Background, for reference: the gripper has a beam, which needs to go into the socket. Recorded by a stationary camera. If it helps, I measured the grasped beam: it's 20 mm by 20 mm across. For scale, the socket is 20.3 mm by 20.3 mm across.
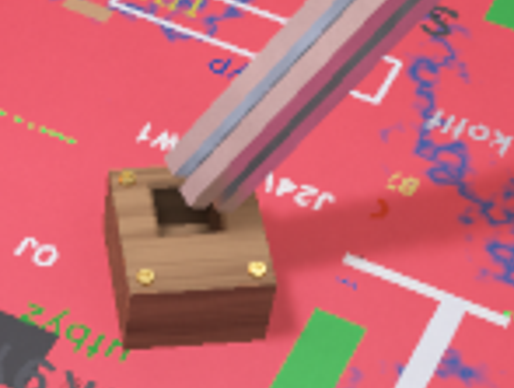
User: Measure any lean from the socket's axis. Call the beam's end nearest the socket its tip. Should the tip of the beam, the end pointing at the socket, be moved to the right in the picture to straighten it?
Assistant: Yes
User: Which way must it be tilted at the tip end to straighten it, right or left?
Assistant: right
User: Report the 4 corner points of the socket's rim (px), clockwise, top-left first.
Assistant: (151, 185), (214, 181), (224, 229), (160, 233)
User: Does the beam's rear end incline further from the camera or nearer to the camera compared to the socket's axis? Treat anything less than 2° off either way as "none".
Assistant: Further
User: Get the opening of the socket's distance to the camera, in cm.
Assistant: 62.8 cm
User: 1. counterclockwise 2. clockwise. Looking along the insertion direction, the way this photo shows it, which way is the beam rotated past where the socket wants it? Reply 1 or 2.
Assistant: 1
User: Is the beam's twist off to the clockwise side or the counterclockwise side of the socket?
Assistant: counterclockwise
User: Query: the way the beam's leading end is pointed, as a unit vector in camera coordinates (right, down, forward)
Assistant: [-0.52, 0.54, 0.66]
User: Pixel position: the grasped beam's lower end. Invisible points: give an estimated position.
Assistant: (198, 185)
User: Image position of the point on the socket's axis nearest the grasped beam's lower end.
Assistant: (191, 184)
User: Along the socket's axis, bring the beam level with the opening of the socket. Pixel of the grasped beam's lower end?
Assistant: (194, 208)
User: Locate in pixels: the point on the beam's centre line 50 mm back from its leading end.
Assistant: (301, 75)
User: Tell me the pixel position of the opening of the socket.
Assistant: (187, 207)
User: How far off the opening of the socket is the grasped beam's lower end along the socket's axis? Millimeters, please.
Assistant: 11 mm
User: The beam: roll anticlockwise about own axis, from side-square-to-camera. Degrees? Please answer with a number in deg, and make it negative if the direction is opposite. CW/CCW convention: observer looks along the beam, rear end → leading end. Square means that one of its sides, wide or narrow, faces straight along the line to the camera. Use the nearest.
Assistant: -35
